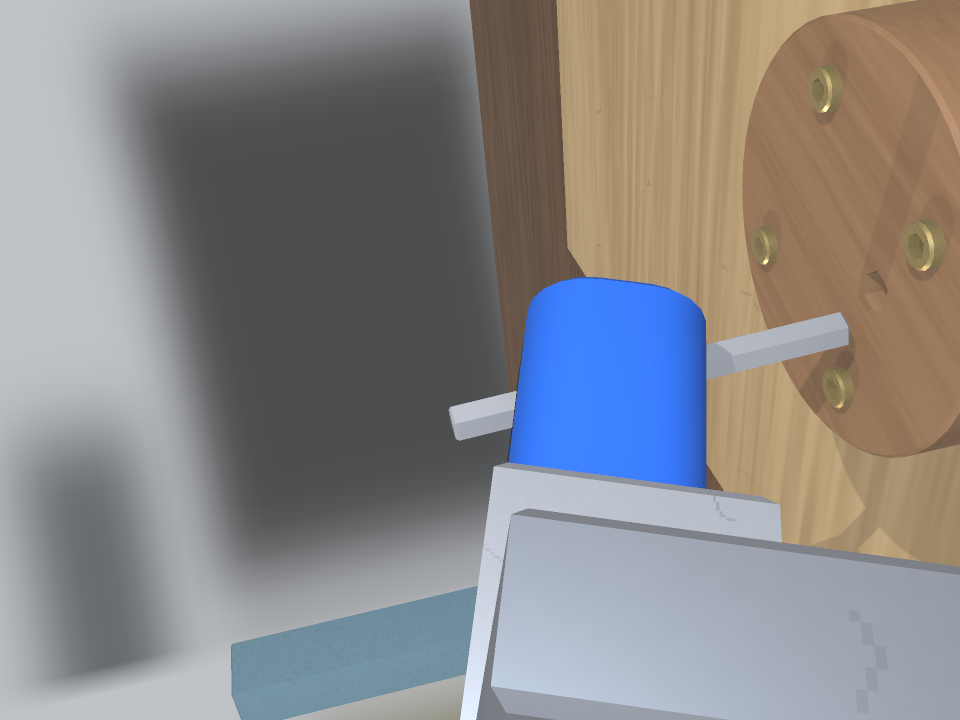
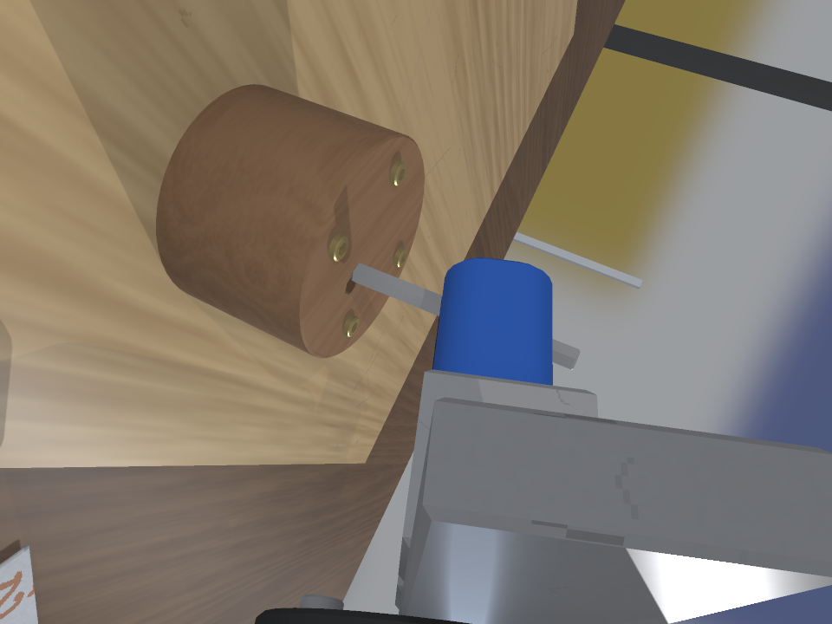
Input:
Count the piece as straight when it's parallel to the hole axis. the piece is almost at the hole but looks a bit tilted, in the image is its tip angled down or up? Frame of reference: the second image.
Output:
its tip is angled down.
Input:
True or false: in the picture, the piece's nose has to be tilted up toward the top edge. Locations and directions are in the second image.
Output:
True
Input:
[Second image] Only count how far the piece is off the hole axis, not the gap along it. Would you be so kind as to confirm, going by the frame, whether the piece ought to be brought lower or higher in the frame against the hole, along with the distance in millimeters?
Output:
Lower, 2.8 mm
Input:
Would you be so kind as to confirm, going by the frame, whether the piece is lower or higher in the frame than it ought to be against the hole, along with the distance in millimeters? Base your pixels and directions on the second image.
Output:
Higher, 2.8 mm
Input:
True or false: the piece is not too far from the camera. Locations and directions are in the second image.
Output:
True
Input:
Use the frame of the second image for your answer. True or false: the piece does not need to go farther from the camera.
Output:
False
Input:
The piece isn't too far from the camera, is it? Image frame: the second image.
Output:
No, it isn't.
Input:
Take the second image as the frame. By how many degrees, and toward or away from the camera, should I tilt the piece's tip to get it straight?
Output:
3 degrees, toward the camera.
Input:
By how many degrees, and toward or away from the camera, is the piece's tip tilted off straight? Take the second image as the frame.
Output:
3 degrees, away from the camera.
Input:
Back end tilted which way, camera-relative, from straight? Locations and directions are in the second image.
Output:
Toward the camera.
